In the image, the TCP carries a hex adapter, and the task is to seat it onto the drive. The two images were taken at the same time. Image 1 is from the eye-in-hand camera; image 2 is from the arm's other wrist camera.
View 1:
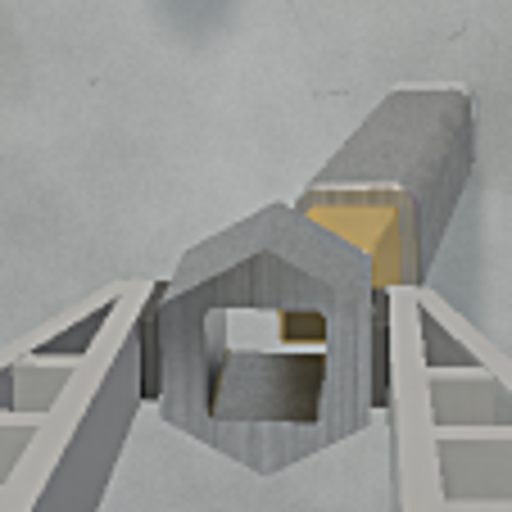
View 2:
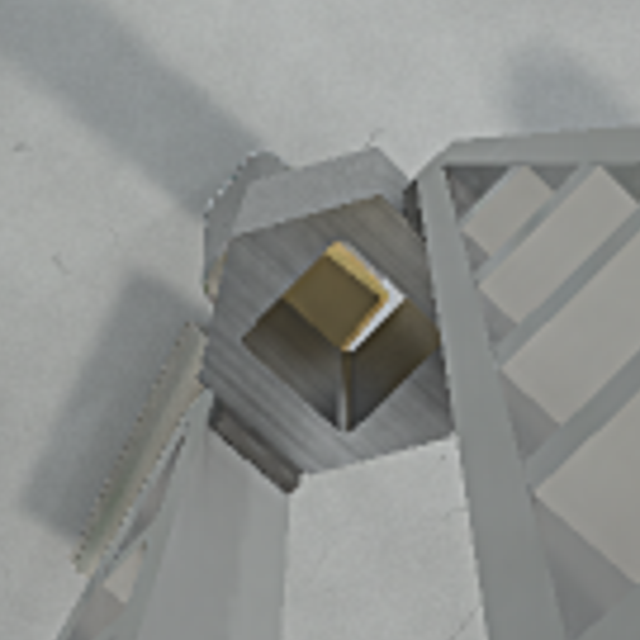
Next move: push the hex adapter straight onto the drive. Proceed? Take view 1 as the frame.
Not yet. Tilt the hex adapter's back end 9.8° left, pivoting on its leading end. Twist it 3.8° counterclockwise, as seen from its back end. Move the hex adapter 5.4 mm right. Then guide it straight on.
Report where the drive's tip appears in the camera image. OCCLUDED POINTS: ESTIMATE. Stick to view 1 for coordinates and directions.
(323, 300)
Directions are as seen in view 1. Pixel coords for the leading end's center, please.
(278, 303)
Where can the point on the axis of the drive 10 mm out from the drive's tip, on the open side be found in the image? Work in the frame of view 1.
(306, 326)
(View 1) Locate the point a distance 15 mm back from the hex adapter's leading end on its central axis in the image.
(270, 342)
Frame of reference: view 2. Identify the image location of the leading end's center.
(344, 269)
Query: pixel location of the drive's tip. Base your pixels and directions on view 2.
(308, 305)
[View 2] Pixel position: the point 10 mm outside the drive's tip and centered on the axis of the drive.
(315, 321)
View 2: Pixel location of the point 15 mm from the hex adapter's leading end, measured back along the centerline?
(343, 313)
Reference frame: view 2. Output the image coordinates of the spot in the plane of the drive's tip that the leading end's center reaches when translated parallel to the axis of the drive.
(342, 267)
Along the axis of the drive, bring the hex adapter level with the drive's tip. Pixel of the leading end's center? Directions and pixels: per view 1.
(282, 298)
